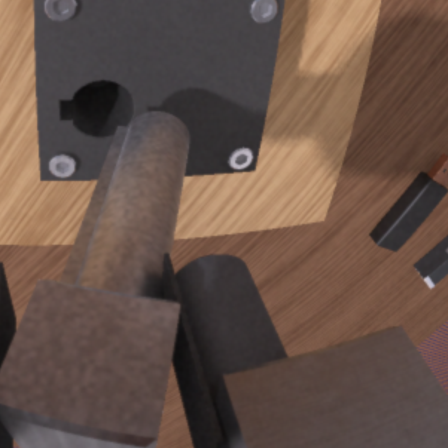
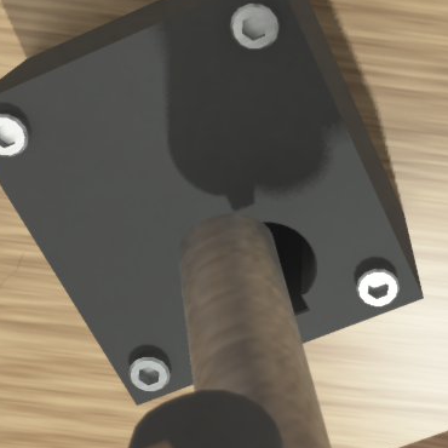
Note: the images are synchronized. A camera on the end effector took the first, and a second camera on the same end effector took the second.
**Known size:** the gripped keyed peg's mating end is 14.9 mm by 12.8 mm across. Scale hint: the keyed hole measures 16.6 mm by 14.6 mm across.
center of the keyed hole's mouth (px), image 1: (102, 110)
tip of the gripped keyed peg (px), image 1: (158, 137)
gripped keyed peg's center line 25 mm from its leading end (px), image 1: (136, 226)
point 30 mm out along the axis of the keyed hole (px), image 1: (115, 192)
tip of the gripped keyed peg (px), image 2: (226, 251)
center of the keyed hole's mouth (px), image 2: (267, 266)
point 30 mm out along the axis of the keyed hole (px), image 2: (251, 401)
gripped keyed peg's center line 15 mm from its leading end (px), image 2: (244, 338)
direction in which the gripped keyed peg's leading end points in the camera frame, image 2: [-0.23, -0.53, 0.82]
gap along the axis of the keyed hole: 12.5 mm
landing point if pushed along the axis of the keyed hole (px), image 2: (235, 208)
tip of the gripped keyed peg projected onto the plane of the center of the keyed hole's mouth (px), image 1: (148, 108)
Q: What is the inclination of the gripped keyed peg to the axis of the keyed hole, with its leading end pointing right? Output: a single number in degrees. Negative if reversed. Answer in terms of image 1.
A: 19
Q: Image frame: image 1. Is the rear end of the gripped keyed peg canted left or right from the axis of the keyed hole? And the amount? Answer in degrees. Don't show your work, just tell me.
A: 19° left
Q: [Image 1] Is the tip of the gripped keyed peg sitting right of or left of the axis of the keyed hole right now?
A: right
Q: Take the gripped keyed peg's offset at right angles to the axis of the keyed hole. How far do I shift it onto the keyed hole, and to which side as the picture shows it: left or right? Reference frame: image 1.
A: 10.3 mm to the left
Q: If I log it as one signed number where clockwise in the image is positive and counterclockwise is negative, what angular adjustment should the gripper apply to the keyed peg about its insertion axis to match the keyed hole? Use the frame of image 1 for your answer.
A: 2°
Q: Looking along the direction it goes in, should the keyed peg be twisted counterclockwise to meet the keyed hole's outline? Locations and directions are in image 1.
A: No.
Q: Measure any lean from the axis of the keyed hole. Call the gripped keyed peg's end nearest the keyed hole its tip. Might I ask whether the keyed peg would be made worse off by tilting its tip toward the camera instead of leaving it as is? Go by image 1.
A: Yes
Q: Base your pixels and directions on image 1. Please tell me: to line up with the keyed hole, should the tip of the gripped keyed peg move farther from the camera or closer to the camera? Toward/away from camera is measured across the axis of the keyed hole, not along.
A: closer
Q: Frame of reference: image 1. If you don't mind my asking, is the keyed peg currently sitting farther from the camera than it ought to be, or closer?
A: farther
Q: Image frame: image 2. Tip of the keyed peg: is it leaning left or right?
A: Left.
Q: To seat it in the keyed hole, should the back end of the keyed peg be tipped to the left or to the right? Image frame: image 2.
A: left
